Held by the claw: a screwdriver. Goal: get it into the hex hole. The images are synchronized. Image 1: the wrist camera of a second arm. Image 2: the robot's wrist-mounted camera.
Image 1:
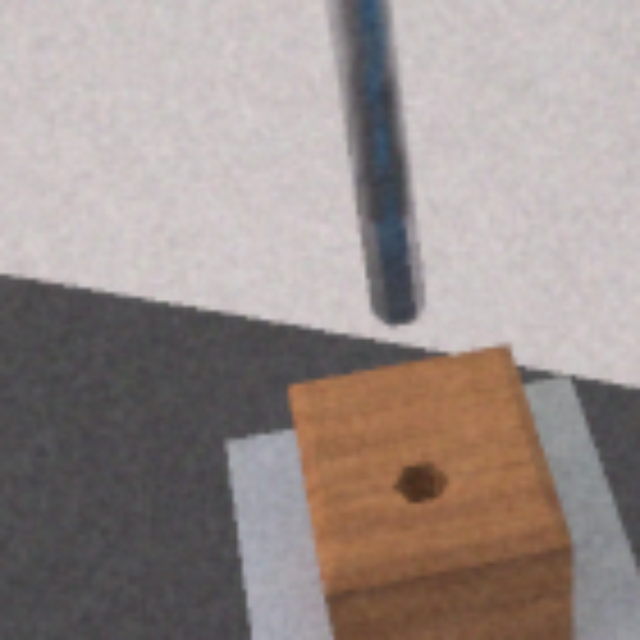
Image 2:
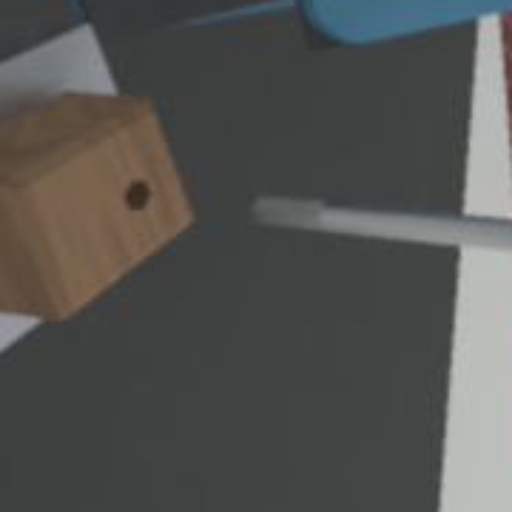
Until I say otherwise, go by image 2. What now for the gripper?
It's lined up and straight, so guide it straight in.
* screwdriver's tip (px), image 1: (399, 311)
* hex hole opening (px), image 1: (421, 482)
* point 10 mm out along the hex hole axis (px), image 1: (410, 398)
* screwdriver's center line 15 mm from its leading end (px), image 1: (377, 145)
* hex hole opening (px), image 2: (137, 195)
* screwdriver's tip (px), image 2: (261, 209)
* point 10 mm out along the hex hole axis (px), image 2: (202, 202)
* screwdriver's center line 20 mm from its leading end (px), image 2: (399, 223)
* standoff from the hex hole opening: 1.90 cm
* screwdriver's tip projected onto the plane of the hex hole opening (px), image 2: (136, 196)
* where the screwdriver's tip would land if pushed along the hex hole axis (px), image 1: (421, 480)
